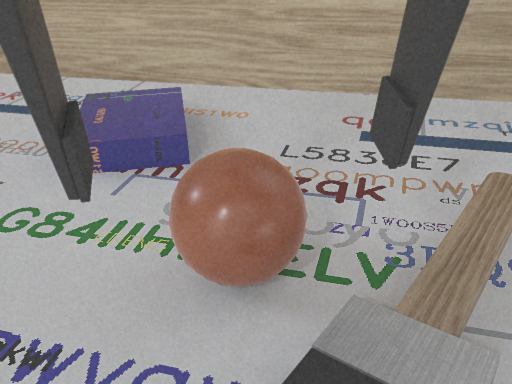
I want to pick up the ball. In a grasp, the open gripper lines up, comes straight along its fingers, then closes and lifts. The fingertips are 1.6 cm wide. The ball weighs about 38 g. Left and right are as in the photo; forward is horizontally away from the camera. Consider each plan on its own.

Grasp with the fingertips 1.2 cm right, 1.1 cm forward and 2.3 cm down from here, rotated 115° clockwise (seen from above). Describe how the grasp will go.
A finger catches its edge, and pushes it aside.

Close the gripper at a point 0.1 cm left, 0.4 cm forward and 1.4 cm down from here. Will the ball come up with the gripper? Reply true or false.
false

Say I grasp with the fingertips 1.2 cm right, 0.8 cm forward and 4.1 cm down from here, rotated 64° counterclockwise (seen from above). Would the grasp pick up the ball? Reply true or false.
false

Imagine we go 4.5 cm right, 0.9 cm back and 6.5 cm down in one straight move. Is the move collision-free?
No.

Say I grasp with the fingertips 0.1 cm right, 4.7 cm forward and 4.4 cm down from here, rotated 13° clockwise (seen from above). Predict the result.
It's held firmly, and lifts cleanly.

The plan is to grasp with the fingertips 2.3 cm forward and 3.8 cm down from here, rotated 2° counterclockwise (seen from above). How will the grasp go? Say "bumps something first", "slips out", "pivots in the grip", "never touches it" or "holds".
holds

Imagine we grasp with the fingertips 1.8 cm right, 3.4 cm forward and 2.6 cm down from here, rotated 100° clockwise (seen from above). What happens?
It slips out of the fingers as they lift.

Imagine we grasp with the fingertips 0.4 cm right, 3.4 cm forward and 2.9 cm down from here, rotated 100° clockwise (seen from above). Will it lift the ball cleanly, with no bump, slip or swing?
Yes

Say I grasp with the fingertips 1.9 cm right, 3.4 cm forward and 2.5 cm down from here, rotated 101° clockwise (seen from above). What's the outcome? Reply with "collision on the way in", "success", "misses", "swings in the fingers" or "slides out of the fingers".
slides out of the fingers

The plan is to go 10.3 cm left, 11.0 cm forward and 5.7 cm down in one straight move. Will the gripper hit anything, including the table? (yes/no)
yes

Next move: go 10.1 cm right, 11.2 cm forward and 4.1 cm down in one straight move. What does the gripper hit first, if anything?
The ball

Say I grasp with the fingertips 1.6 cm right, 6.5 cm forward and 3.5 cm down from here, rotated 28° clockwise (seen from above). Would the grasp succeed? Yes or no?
No

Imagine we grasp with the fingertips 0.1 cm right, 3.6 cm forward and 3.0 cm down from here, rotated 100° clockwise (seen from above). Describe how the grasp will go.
It's held firmly, and lifts cleanly.
